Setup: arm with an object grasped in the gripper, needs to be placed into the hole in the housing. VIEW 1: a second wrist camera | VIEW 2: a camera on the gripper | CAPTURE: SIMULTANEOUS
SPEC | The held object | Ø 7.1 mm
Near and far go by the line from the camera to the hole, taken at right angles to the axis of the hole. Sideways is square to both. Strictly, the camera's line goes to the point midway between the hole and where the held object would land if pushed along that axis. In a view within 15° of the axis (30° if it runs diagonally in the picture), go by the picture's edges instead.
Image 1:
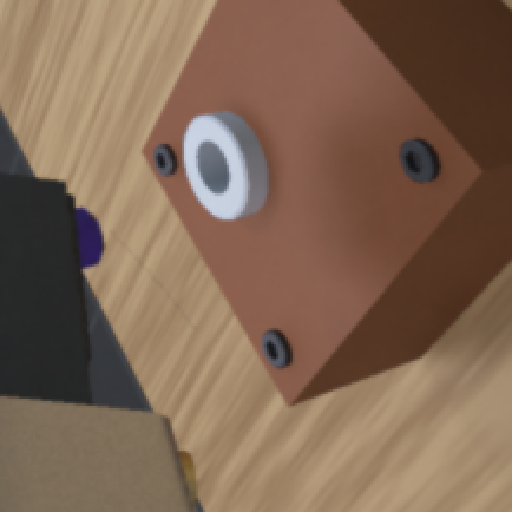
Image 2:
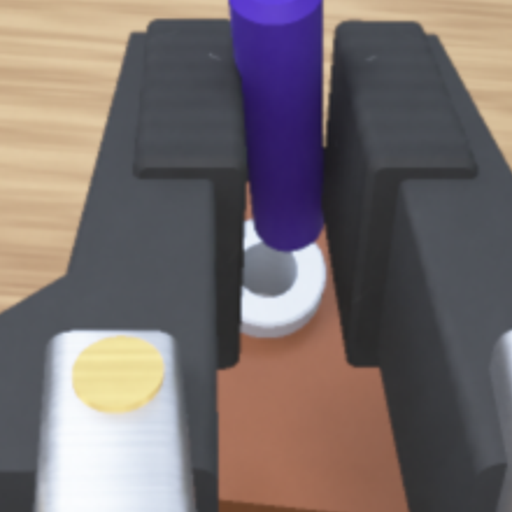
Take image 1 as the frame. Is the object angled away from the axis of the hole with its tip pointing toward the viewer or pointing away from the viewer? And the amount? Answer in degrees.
Toward, 6°
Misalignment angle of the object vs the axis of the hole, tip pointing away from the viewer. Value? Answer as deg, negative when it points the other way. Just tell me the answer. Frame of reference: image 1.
-6
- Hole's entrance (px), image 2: [267, 269]
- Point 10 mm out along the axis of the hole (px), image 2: [273, 231]
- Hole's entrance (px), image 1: [212, 167]
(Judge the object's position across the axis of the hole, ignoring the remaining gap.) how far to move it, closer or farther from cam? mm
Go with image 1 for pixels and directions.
farther, 3.8 mm
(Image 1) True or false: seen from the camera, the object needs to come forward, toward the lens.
False
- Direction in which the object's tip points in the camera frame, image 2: [0.05, 0.63, 0.78]
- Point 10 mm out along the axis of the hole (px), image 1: [153, 181]
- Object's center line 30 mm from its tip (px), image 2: [277, 32]
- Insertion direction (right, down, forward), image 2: [-0.06, 0.60, 0.80]
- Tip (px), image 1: [95, 233]
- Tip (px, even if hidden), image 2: [288, 225]
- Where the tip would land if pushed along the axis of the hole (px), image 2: [273, 315]
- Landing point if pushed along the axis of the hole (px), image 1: [238, 197]
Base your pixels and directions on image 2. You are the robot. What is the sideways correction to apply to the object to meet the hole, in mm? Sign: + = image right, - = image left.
-1.6 mm
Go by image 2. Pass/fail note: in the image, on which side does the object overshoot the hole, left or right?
Right
